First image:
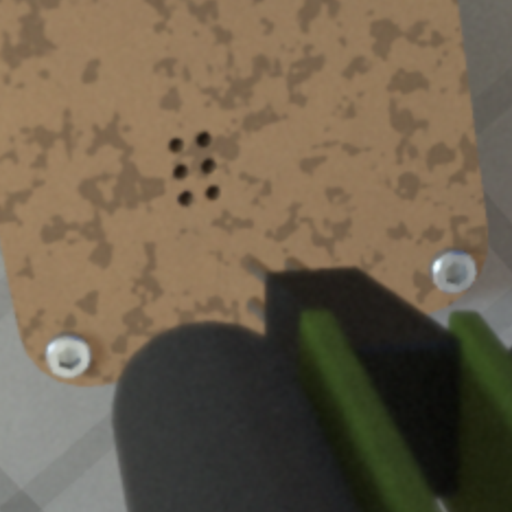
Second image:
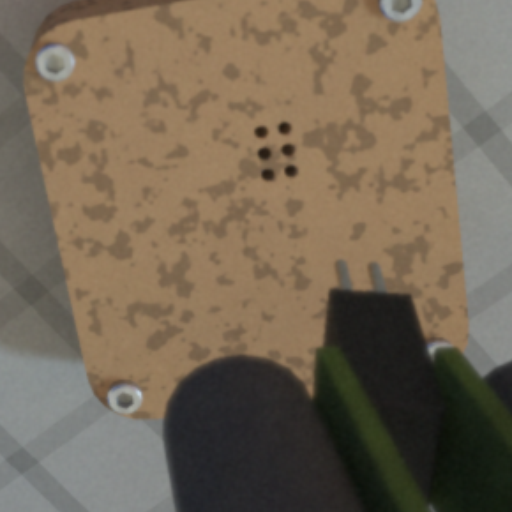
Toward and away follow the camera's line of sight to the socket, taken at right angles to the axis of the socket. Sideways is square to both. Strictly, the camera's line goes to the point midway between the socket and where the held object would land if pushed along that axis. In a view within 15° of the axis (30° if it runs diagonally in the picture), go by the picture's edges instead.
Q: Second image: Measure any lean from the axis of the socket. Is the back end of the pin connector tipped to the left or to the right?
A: left
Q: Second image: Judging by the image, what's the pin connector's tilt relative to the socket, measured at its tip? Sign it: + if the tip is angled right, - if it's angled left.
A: 7°
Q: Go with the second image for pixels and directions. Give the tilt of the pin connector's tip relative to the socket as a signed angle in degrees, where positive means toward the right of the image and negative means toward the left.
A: +7°
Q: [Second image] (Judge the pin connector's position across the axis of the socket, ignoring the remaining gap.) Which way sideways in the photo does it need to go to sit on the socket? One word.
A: left
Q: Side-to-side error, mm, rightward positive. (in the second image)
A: 2.0 mm
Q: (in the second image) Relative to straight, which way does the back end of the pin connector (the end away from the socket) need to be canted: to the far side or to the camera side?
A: Camera side
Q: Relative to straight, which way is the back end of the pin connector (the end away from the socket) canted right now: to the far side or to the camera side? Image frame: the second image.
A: Far side
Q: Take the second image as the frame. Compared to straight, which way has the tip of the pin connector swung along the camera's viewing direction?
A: Toward the camera
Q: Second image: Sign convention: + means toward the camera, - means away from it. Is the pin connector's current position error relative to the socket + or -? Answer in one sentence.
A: The error is -.
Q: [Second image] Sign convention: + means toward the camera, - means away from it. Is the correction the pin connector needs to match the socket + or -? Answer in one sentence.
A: The correction is +.
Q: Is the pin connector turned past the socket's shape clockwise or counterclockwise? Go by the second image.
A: clockwise
